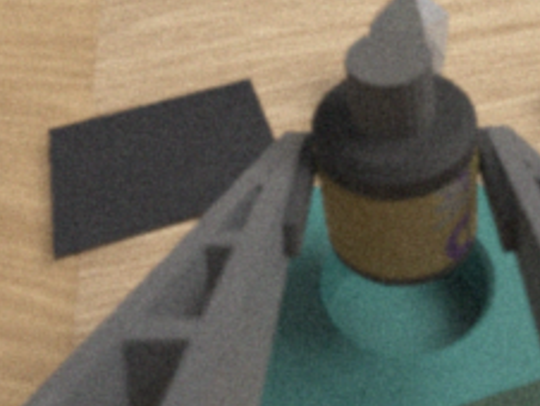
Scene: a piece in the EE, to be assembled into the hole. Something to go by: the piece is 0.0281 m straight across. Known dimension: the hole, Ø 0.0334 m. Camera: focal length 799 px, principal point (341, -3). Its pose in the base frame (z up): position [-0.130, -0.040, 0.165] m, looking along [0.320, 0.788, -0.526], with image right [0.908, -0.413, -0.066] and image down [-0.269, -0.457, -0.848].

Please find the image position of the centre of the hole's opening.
(403, 274)

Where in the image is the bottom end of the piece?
(402, 228)

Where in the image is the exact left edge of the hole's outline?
(320, 276)

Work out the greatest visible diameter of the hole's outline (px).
168

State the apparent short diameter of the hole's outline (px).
138

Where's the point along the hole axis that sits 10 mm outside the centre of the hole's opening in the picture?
(402, 240)

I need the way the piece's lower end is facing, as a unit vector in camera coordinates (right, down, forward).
[0.10, 0.81, 0.57]

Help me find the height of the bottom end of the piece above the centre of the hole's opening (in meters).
0.014

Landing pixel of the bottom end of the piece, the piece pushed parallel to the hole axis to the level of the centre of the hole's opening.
(404, 277)

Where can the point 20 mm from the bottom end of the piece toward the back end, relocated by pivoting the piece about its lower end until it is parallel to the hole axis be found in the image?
(399, 149)

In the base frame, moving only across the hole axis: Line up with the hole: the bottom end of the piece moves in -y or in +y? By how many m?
0.001 m +y

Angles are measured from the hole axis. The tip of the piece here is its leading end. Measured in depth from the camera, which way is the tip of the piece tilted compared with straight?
Away from the camera

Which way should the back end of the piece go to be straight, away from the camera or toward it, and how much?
Away from the camera, 3 degrees.

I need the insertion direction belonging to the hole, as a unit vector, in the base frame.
[0.00, 0.00, -1.00]

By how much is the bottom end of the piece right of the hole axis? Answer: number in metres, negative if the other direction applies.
0.000

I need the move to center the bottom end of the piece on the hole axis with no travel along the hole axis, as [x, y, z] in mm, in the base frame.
[0.2, 0.5, 0.0]

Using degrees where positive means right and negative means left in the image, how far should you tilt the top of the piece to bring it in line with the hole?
2°

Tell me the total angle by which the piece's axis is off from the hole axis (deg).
4
